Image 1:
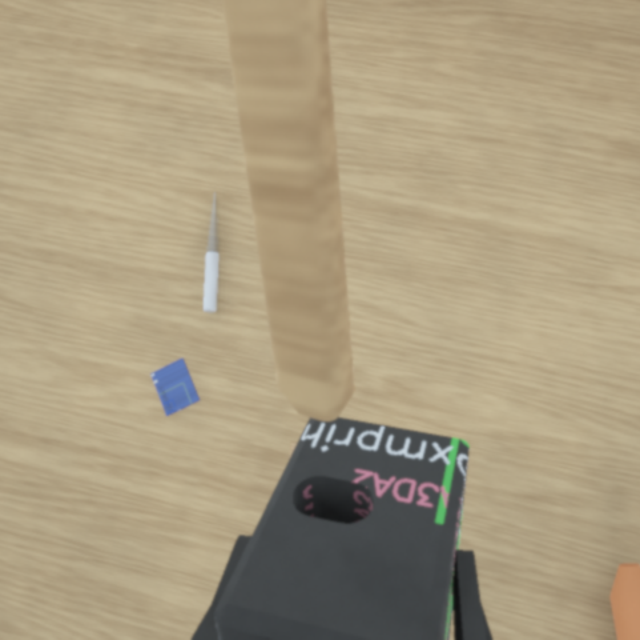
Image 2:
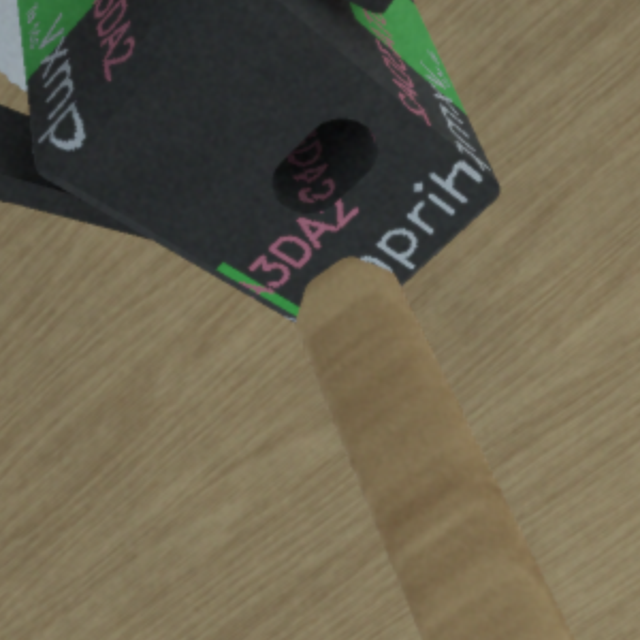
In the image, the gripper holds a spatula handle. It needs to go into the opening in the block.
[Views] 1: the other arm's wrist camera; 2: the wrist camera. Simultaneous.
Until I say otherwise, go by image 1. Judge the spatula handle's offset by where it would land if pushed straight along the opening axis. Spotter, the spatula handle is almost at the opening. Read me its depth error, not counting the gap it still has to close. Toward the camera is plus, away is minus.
+4.2 mm
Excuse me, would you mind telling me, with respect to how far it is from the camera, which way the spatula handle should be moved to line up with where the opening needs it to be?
Farther from the camera
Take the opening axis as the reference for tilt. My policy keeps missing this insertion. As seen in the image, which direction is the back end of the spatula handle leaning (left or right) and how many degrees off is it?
Left, 2 degrees
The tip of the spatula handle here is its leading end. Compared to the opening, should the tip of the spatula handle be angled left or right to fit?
Left.
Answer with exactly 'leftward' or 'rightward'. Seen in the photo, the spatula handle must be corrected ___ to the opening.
rightward
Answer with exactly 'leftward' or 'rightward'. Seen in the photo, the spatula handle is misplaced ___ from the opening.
leftward
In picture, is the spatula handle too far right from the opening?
No
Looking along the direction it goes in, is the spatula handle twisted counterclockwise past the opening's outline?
No.
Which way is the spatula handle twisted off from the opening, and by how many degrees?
Clockwise, 12°
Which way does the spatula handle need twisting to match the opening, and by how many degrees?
Counterclockwise, 12°
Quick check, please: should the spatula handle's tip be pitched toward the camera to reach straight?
No
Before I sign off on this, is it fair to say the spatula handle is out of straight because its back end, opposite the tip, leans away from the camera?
Yes
